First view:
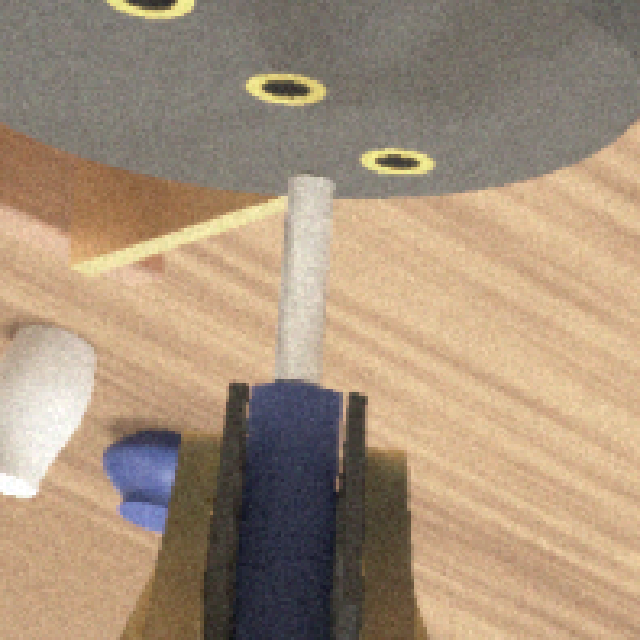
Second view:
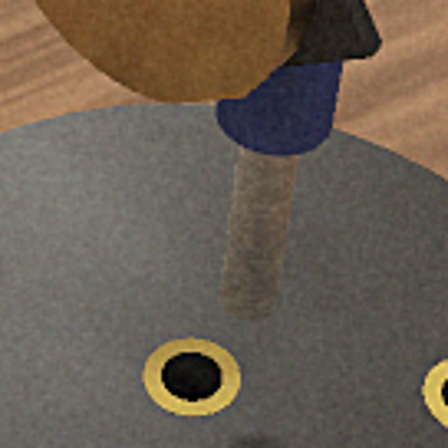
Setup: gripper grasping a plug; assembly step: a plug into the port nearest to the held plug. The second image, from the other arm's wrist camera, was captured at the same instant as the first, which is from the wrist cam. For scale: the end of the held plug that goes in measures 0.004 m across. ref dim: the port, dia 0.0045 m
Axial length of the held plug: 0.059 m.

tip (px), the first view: (311, 175)
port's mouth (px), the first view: (286, 88)
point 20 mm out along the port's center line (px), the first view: (266, 319)
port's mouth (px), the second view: (192, 376)
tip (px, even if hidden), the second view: (247, 305)
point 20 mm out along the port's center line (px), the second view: (203, 173)
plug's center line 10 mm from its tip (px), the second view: (261, 204)
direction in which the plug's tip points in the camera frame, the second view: [-0.06, 0.82, 0.58]
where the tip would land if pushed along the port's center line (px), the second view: (241, 369)
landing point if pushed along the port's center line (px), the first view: (317, 101)
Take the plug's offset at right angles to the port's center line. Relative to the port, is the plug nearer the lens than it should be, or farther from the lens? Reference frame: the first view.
Farther
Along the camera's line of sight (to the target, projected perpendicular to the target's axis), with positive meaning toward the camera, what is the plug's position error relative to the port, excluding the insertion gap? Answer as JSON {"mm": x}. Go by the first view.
{"mm": -2.5}
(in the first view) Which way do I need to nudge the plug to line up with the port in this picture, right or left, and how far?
Left, 2.8 mm
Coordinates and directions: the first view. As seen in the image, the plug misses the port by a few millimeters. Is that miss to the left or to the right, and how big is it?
To the right, 2.8 mm
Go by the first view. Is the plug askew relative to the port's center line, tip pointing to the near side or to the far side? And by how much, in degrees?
near side, 2°
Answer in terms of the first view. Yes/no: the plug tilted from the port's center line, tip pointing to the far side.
no
